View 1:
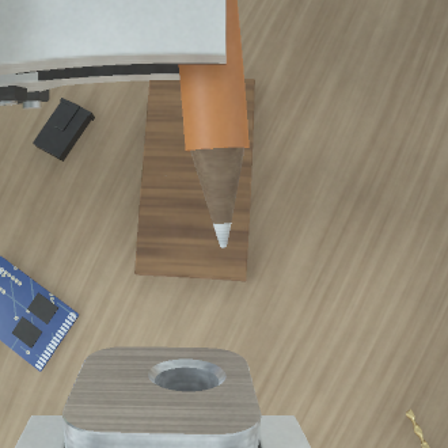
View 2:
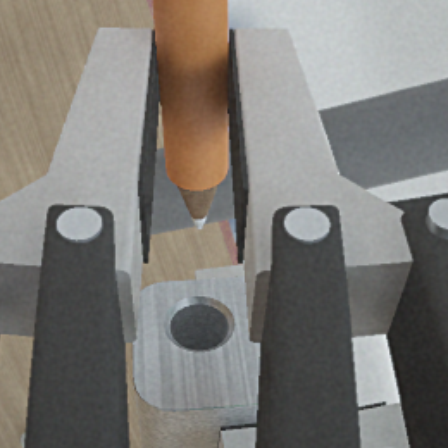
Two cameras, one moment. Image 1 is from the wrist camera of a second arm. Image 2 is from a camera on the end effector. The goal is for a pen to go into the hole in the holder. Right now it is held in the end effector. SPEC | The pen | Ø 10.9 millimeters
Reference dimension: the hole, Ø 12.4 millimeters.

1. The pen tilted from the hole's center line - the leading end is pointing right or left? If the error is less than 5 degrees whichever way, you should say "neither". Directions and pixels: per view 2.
neither
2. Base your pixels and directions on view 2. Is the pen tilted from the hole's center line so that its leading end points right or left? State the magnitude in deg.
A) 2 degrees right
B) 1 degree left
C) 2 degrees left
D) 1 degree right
A
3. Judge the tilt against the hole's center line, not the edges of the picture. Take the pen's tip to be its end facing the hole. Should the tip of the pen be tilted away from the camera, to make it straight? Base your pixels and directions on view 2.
No
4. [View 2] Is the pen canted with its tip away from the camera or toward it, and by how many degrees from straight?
Tip away from the camera, 5°
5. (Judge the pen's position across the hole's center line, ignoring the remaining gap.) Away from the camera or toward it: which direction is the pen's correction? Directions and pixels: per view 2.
Toward the camera.
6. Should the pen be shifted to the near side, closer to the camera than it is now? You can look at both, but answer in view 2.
Yes
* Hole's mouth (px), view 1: (187, 374)
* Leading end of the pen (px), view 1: (223, 247)
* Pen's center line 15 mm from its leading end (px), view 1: (218, 162)
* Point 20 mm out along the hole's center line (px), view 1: (189, 272)
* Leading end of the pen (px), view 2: (199, 227)
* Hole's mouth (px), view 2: (199, 323)
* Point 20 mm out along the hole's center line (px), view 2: (200, 266)
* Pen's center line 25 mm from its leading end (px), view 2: (195, 136)
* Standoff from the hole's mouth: 24.8 mm
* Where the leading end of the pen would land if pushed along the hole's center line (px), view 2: (198, 301)
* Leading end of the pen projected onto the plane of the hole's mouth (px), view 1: (218, 375)
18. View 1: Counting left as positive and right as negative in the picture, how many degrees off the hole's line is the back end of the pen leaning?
5°
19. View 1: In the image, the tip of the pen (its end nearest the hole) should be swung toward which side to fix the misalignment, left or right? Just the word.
left
